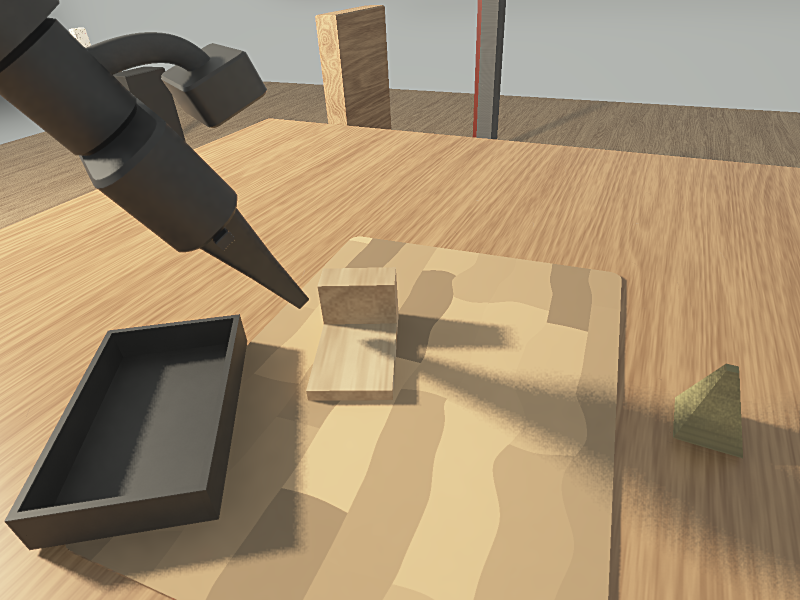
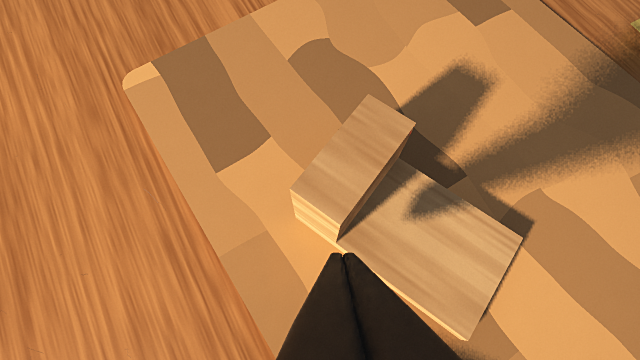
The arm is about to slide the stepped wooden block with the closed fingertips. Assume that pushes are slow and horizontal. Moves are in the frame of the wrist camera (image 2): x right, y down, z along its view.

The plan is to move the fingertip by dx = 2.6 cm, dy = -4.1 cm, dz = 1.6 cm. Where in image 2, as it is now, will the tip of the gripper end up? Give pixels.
(399, 162)

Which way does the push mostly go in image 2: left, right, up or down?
up

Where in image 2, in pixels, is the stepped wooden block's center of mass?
(379, 199)

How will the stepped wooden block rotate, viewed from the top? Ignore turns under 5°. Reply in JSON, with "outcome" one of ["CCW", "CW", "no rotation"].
{"outcome": "no rotation"}

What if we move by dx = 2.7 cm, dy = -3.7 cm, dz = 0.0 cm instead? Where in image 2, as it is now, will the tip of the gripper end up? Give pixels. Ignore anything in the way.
(410, 170)

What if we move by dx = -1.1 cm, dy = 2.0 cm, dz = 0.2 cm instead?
(314, 312)

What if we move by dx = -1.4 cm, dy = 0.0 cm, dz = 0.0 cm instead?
(306, 264)

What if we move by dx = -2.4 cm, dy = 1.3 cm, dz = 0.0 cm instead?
(281, 296)
